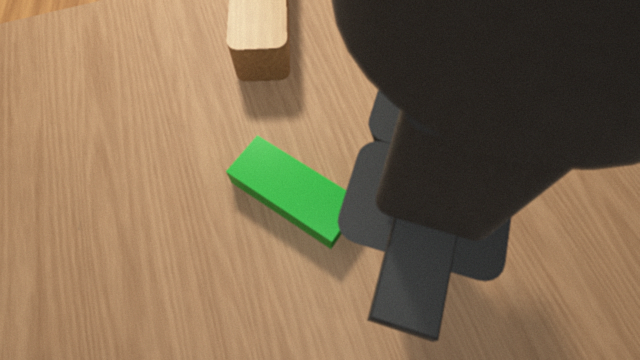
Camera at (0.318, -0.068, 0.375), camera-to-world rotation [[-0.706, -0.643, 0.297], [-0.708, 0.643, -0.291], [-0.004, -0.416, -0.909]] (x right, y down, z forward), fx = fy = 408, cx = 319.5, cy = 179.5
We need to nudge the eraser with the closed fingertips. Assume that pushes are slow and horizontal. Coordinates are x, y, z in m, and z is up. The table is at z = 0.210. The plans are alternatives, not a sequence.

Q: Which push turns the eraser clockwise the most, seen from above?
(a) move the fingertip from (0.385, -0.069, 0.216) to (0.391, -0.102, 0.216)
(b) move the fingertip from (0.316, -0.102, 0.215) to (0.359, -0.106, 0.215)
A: (a)
